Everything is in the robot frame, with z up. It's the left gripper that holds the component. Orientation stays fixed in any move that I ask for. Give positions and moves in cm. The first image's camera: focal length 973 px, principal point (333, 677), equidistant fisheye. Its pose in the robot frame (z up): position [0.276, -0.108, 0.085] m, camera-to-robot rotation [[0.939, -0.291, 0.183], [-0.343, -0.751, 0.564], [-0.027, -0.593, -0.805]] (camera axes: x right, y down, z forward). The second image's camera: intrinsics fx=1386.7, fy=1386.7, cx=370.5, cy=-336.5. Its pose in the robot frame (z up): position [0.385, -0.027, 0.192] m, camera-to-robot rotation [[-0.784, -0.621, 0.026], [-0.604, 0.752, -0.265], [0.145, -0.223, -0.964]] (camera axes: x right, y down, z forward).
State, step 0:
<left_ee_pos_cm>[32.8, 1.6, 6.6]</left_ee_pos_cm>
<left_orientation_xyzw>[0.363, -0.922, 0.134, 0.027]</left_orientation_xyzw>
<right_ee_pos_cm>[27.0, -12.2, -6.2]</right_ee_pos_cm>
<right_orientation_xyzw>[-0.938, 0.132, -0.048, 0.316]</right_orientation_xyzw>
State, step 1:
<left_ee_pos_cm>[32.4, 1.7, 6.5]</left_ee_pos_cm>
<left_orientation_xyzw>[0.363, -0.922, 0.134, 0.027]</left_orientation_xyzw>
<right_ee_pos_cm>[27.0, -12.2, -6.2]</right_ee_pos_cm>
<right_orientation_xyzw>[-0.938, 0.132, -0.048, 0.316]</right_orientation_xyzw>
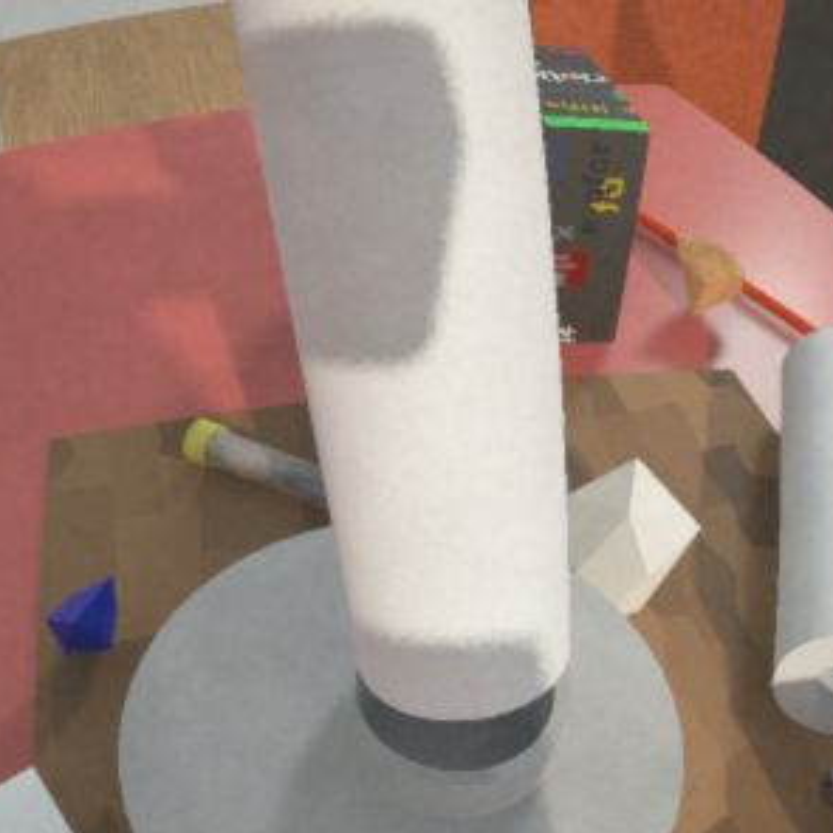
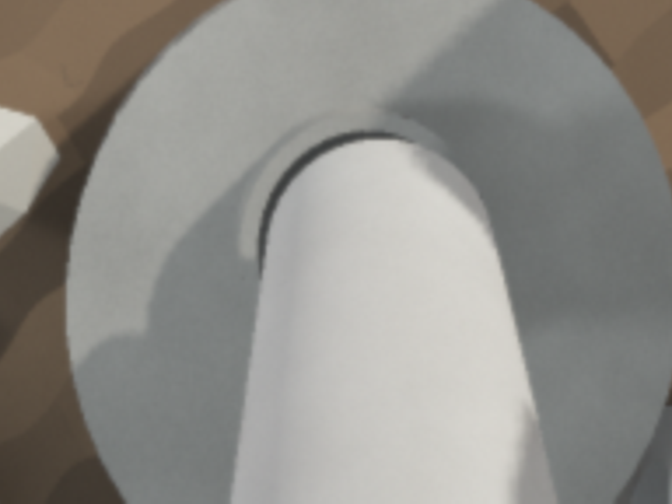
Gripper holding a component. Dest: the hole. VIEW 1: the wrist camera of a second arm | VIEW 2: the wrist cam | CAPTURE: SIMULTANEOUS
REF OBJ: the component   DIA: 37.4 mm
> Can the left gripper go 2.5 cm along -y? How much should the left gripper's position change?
[0.0, -2.5, 0.0]
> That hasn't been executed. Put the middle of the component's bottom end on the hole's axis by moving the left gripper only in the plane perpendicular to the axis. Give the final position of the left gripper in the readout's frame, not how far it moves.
[32.4, 1.8, 6.5]
